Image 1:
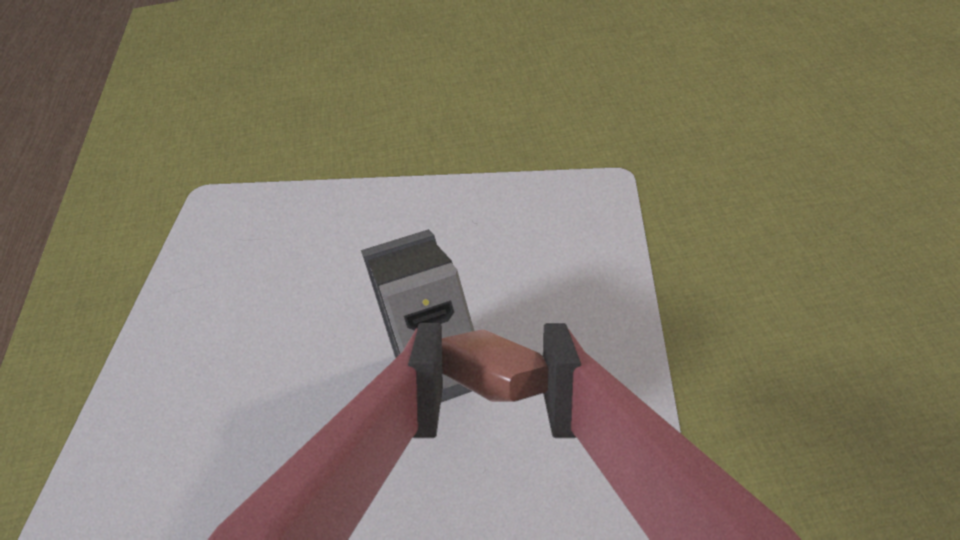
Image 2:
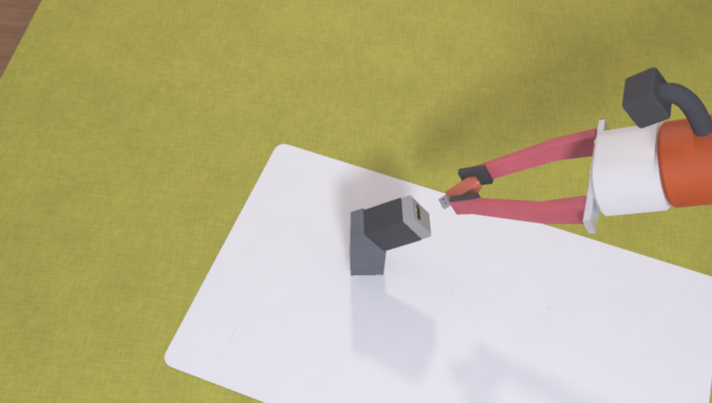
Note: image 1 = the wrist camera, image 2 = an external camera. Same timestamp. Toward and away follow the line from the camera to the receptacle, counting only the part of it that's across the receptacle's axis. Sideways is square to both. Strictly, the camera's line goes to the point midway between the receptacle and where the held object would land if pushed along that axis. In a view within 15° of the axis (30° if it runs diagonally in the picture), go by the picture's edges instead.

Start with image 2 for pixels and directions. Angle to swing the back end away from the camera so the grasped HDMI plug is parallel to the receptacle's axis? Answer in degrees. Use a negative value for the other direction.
-14
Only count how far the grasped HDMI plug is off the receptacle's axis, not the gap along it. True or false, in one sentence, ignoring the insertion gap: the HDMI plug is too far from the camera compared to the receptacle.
True, it is too far from the camera.
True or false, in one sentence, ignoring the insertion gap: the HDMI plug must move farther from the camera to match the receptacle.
False, it must not move farther from the camera.
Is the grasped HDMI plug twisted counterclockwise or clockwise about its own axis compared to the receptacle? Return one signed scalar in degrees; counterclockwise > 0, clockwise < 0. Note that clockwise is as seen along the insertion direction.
-15
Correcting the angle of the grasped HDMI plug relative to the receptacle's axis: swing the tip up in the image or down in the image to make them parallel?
Up
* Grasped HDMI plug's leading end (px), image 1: (445, 342)
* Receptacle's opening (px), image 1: (430, 317)
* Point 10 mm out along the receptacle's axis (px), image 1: (435, 326)
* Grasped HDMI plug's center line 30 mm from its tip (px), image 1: (506, 372)
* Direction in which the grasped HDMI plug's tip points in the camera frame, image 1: [-0.56, -0.17, 0.81]
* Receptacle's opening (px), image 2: (418, 212)
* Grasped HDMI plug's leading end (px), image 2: (441, 205)
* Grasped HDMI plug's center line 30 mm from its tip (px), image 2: (469, 187)
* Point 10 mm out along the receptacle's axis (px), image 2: (428, 209)
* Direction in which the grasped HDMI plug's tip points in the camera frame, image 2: [-0.83, 0.54, 0.16]
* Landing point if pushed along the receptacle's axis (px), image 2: (418, 212)
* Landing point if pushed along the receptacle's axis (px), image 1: (432, 318)
